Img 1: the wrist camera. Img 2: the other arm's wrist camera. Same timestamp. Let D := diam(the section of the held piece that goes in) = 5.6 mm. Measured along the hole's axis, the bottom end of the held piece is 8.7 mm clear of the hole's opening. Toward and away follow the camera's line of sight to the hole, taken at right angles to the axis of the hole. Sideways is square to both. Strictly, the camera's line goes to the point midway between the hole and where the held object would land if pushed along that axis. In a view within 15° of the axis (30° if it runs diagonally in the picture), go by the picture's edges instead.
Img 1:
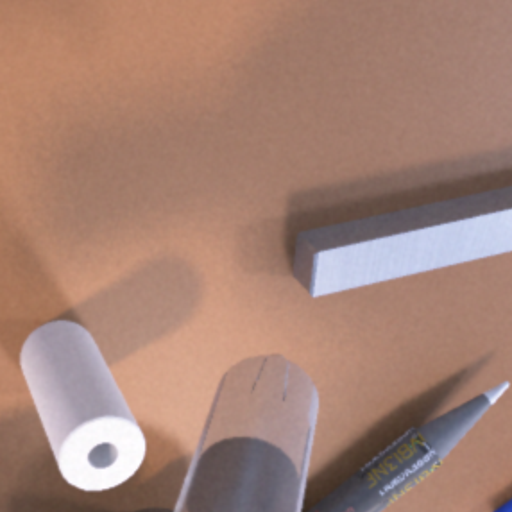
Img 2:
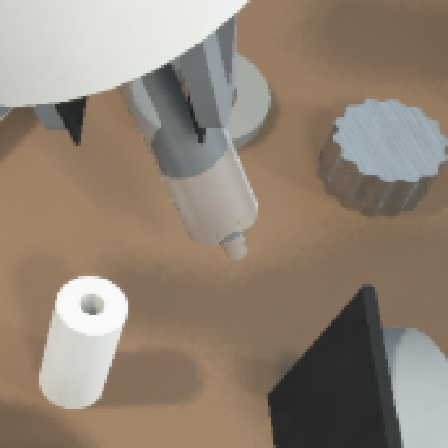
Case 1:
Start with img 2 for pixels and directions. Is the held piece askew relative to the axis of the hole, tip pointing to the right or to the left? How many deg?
right, 33°
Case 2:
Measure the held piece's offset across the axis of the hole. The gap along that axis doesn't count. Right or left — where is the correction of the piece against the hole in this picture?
Left
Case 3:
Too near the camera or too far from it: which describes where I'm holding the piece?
Too far from it.
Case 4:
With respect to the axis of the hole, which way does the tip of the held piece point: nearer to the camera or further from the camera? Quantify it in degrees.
0°
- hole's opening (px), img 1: (103, 456)
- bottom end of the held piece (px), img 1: (275, 365)
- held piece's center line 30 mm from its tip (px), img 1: (248, 472)
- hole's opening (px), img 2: (92, 304)
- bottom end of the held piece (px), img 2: (237, 253)
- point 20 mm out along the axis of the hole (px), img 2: (106, 253)
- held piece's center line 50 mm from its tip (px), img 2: (165, 91)
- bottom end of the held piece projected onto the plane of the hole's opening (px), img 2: (228, 275)
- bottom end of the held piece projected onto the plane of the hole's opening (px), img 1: (255, 339)
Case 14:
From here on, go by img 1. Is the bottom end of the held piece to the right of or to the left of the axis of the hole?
right
